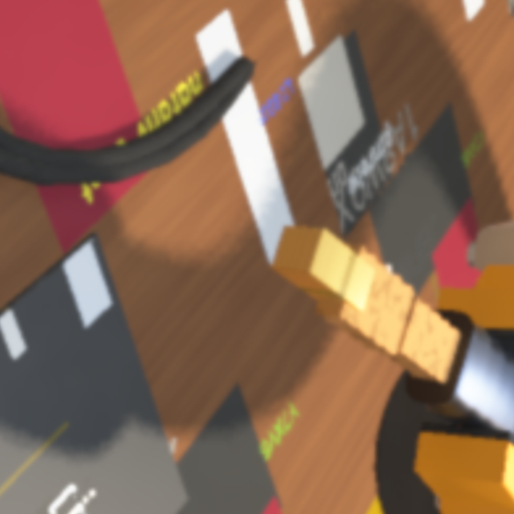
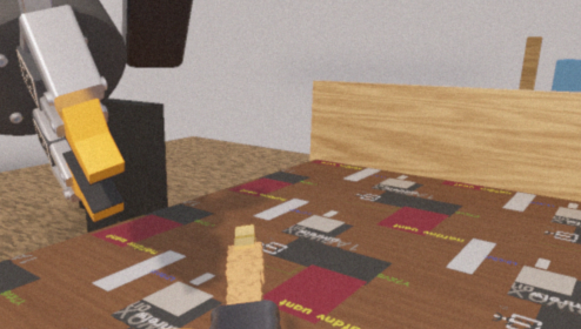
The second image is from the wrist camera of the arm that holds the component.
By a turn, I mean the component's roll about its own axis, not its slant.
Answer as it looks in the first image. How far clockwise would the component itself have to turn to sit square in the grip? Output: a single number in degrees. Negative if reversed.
-8
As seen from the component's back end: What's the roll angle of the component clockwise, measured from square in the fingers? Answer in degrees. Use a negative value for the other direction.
-8
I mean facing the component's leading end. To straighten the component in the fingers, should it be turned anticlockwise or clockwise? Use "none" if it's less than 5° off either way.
Anticlockwise
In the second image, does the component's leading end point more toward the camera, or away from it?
Away
